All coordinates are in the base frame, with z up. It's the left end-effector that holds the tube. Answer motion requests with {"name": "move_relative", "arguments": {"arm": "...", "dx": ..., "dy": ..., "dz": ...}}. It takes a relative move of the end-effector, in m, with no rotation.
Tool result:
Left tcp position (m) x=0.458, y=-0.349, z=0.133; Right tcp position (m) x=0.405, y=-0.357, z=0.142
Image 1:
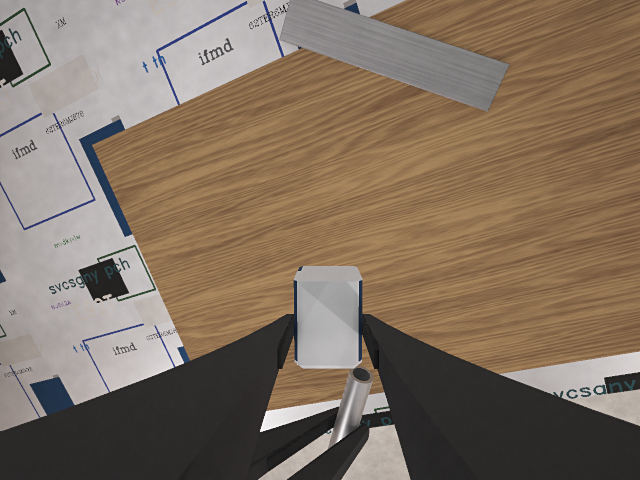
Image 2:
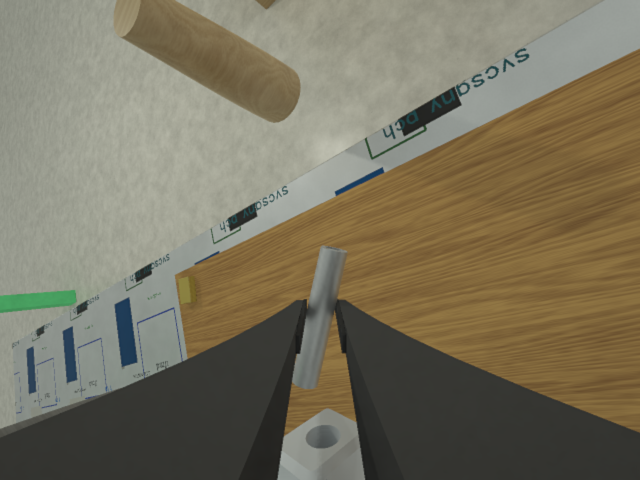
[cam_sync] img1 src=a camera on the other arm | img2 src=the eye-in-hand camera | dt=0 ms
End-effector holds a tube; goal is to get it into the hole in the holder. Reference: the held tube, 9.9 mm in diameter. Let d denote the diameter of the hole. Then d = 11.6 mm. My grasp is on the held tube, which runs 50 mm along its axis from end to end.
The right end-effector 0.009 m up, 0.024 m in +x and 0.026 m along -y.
{"name": "move_relative", "arguments": {"arm": "right", "dx": 0.024, "dy": -0.026, "dz": 0.009}}
